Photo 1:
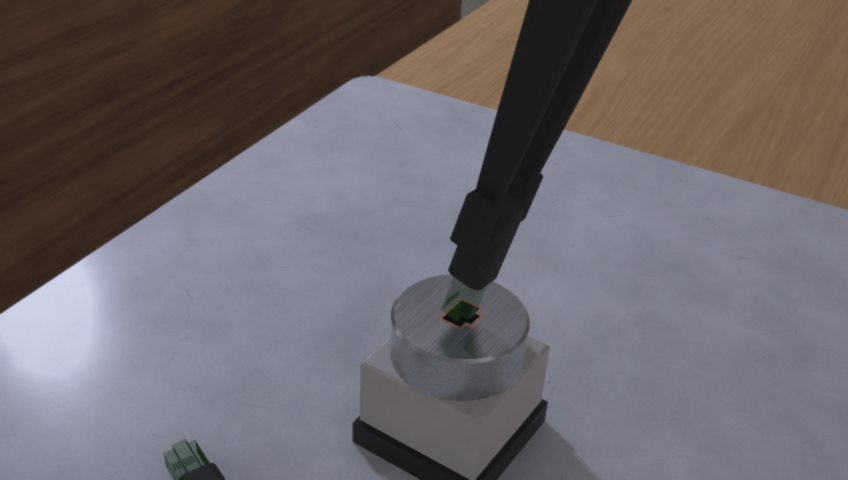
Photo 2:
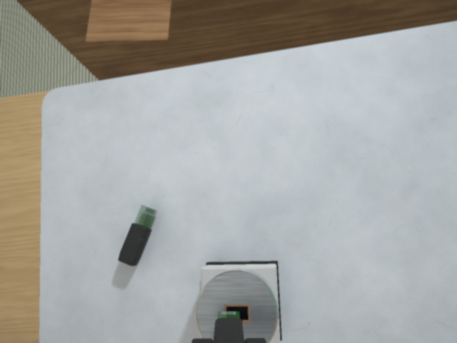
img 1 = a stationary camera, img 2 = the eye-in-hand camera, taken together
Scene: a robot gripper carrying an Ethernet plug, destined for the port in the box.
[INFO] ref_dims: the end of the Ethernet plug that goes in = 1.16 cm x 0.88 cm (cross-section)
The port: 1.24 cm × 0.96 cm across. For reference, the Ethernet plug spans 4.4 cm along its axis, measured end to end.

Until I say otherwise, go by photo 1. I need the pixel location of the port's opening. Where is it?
(460, 313)

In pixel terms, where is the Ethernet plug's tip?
(457, 308)

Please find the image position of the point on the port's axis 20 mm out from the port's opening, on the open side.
(464, 265)

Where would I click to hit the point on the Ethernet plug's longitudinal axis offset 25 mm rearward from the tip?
(481, 250)

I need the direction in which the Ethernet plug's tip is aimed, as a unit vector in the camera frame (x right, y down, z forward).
[-0.28, 0.76, 0.58]

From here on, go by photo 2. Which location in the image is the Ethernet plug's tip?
(228, 317)

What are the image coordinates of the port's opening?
(237, 313)

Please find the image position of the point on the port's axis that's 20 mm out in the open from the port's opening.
(233, 320)

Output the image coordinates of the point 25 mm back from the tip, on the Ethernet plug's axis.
(228, 340)

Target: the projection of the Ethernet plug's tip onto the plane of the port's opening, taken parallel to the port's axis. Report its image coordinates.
(229, 315)

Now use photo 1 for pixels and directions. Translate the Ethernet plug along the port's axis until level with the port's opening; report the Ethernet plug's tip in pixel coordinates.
(456, 321)

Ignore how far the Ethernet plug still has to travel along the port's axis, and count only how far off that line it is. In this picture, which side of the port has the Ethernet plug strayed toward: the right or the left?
It has strayed toward the left.

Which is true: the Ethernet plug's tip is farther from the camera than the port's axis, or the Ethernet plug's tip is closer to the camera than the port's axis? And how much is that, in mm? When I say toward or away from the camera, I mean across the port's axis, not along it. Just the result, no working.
closer, 4.3 mm

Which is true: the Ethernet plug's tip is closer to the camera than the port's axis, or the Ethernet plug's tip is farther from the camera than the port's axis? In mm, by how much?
closer, 4.3 mm

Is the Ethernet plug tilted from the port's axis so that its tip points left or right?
left

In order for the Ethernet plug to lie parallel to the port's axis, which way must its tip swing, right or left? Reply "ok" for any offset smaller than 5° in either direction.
right

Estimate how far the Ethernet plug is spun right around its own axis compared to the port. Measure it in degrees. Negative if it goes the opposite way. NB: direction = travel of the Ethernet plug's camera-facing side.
-1.6

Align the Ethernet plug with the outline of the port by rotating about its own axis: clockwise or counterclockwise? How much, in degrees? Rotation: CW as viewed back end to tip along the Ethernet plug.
counterclockwise, 1.6°
